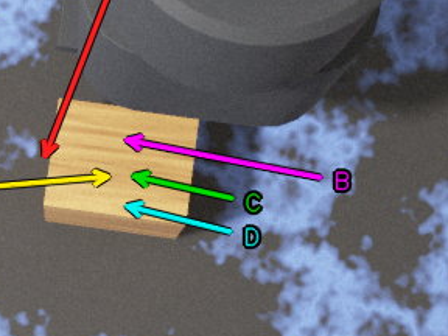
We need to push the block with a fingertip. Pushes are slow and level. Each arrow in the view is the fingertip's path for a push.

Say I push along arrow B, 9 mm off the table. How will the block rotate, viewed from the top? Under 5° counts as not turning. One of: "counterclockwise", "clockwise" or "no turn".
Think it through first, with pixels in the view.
The push goes from [319, 177] to [127, 140].
In the view, it goes mostly left.
The center of mass is at [119, 170]. Projected to the push's height, it's at [117, 175].
The push's line passes above the center of mass.
Pushing left, above the center of mass, turns it counterclockwise.
Answer: counterclockwise
